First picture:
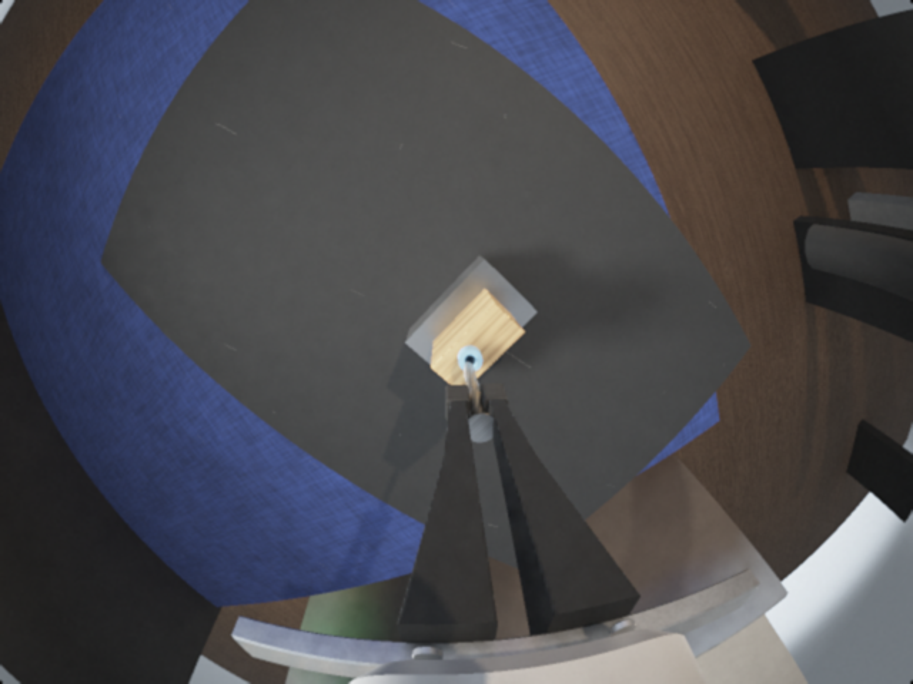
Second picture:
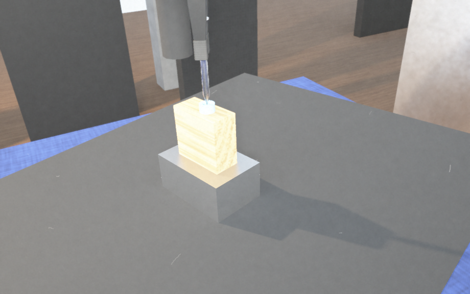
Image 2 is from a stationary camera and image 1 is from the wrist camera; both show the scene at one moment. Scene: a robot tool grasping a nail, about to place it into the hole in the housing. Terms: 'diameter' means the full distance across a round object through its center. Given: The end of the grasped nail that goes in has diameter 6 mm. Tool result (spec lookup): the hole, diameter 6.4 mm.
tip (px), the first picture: (467, 361)
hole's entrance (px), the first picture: (470, 361)
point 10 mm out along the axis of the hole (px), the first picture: (471, 367)
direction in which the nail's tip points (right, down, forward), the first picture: [-0.04, -0.30, 0.95]
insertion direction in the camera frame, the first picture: [-0.03, -0.31, 0.95]
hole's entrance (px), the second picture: (206, 103)
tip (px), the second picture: (207, 104)
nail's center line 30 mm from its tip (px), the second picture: (204, 70)
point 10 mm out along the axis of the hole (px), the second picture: (206, 92)
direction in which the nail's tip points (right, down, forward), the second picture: [0.04, 0.87, 0.50]
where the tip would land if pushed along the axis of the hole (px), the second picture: (207, 104)
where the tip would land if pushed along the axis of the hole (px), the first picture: (467, 361)

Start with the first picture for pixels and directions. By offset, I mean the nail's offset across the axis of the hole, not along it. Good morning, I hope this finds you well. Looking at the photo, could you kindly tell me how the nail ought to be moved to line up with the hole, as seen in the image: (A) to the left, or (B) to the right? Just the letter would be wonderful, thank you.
B

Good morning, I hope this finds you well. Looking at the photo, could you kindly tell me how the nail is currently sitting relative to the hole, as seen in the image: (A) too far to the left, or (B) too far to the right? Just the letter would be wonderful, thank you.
A

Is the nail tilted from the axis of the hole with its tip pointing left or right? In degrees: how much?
left, 1°

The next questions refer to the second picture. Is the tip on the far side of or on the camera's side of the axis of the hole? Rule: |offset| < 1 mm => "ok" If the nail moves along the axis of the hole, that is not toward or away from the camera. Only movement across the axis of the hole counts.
camera's side

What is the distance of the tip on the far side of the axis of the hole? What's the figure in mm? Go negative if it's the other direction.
-2
